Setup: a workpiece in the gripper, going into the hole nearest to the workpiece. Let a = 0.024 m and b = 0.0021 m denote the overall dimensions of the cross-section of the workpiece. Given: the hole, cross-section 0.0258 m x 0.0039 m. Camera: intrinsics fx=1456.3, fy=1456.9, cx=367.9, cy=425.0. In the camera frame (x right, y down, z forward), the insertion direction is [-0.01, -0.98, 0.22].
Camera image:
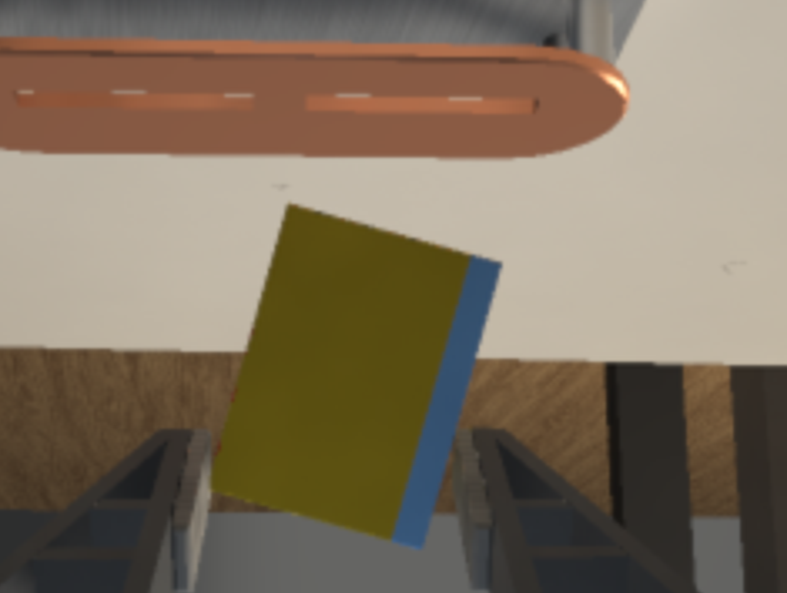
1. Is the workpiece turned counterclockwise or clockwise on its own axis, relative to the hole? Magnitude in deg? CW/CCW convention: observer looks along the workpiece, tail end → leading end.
counterclockwise, 2 degrees
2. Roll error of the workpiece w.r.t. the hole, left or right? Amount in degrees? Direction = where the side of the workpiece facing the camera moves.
left, 2 degrees
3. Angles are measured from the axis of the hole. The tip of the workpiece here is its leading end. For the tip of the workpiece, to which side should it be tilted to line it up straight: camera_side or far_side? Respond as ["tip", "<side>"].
["tip", "far_side"]
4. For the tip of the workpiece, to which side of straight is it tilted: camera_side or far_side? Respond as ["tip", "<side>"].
["tip", "camera_side"]
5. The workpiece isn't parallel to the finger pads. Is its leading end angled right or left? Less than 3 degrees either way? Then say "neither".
right
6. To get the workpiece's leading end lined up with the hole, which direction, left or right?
right
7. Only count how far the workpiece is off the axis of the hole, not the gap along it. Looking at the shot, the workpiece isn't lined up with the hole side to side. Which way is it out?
Left
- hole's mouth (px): (422, 104)
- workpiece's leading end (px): (395, 233)
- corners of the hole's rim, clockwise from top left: (306, 95), (540, 98), (534, 113), (305, 110)
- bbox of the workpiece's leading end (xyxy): [287, 202, 502, 265]
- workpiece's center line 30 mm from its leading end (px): (319, 501)
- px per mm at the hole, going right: 9.0
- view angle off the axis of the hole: 65 degrees
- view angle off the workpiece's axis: 82 degrees
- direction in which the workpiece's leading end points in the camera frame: [0.27, -0.96, 0.02]
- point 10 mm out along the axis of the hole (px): (424, 189)
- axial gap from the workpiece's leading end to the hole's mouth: 15.4 mm
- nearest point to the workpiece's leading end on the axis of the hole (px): (425, 236)
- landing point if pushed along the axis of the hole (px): (393, 101)
